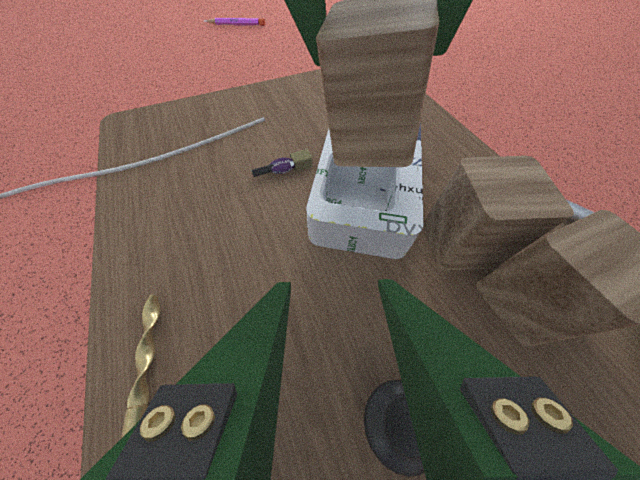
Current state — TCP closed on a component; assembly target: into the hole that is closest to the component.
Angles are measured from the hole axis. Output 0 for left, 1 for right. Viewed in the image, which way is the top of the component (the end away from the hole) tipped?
0
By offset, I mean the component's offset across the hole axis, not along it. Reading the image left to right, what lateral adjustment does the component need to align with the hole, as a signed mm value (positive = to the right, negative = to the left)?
-3.4 mm
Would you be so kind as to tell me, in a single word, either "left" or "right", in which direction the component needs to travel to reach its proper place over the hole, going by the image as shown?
left
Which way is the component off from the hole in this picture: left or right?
right
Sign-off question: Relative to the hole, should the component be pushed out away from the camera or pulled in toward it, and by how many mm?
In toward the camera, 3.1 mm
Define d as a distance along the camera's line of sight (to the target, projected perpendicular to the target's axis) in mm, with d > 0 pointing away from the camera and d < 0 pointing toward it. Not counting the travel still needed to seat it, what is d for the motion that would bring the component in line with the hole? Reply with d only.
-3.1
